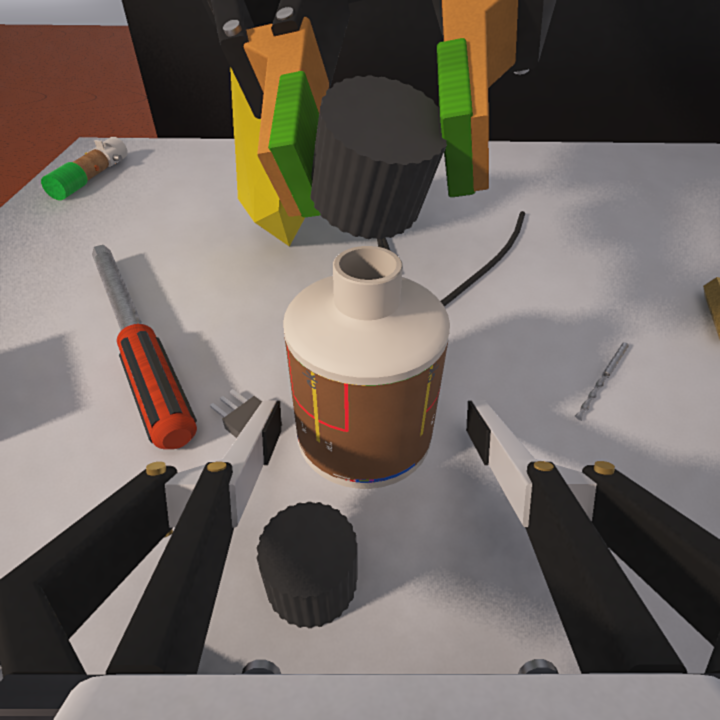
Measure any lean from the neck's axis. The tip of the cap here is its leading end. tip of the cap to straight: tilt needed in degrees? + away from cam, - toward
-18°
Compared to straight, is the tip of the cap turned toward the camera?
No
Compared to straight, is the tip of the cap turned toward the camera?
No
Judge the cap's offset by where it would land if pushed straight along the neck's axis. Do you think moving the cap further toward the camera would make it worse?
Yes
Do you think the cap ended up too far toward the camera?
Yes
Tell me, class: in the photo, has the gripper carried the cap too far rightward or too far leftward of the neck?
It has carried it too far leftward.
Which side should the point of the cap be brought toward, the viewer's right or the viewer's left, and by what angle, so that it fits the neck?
The viewer's right, 11°
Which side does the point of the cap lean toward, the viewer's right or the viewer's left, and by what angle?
The viewer's left, 11°
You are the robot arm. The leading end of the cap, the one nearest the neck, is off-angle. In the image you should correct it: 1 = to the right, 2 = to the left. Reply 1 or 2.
1
